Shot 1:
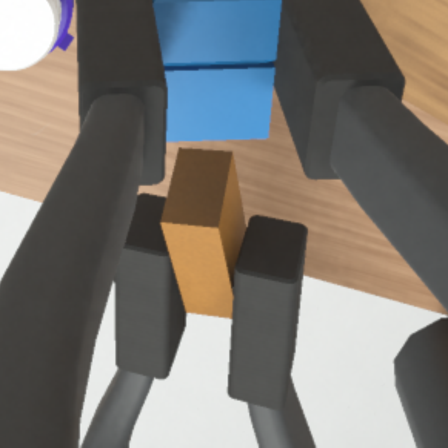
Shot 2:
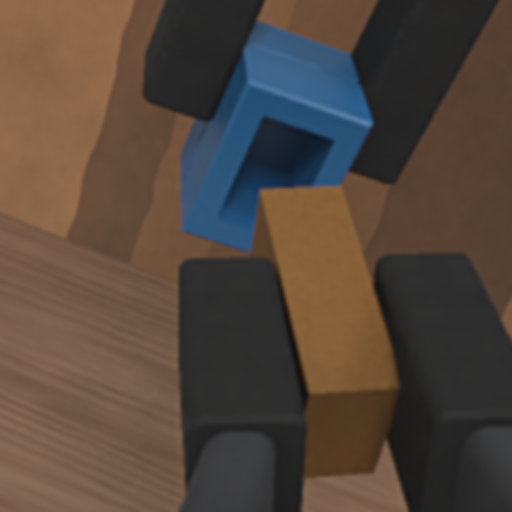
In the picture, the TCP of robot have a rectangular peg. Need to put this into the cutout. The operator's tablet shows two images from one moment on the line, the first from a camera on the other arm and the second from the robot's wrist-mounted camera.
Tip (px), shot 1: x=197, y=185
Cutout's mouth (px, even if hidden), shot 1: x=198, y=97
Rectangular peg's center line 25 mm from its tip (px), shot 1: x=216, y=270
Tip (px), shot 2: x=291, y=235
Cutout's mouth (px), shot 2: x=274, y=180
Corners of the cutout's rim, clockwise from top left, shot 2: x=263, y=115, x=335, y=140, x=284, y=241, x=216, y=219
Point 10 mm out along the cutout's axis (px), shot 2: x=280, y=219
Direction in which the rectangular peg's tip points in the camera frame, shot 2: [-0.11, -0.77, 0.63]
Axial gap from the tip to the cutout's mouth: 16.0 mm
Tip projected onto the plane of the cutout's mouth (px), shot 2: x=280, y=170
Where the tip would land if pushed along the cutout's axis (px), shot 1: x=201, y=103
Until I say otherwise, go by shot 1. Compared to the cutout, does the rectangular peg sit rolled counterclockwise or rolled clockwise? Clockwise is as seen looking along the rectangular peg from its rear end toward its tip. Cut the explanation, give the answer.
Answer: Counterclockwise
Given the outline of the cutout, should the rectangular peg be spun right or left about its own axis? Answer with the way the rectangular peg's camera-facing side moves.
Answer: Right
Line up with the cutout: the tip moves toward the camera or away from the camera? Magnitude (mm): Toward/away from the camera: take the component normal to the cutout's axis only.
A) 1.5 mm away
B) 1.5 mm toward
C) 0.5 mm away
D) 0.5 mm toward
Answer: A
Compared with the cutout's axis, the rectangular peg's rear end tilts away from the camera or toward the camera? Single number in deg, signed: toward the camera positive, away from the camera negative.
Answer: -14
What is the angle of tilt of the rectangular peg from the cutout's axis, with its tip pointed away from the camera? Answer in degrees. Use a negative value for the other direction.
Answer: -14
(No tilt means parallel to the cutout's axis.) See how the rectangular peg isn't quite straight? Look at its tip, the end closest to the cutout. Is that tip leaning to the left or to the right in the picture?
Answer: Left
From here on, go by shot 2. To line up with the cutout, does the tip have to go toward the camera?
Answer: No
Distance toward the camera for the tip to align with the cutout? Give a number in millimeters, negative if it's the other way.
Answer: -1.2
